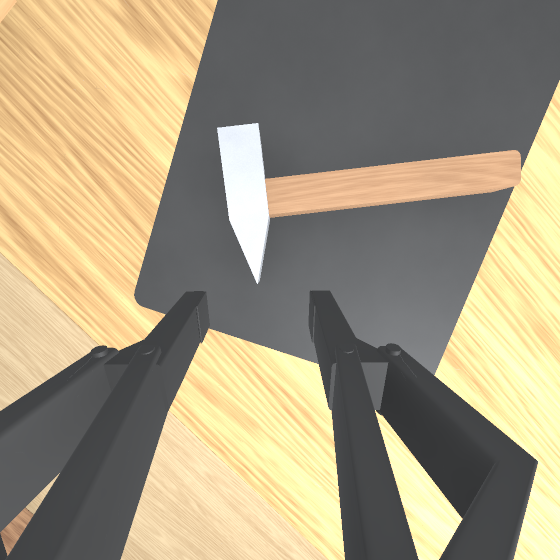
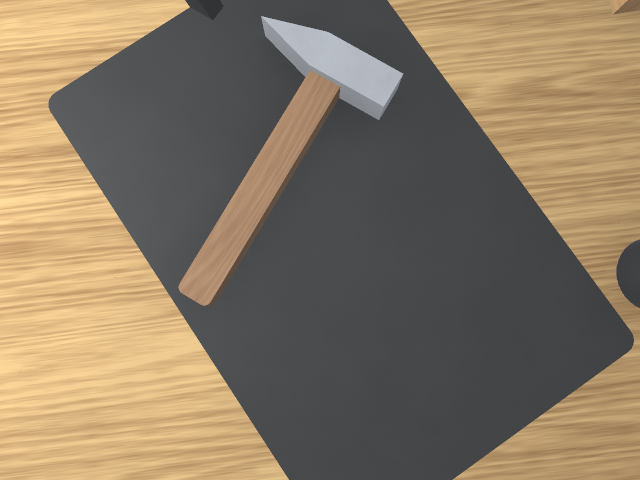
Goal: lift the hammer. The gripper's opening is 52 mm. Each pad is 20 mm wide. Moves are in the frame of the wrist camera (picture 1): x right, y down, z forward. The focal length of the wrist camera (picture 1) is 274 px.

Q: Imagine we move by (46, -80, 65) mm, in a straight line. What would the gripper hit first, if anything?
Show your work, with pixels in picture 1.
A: Path of the gripper's tip: (258, 308) to (326, 194)
Height above the table: 82 mm to 8 mm
After 79 mm, a finger hits the hammer at (265, 234).
Answer: The hammer
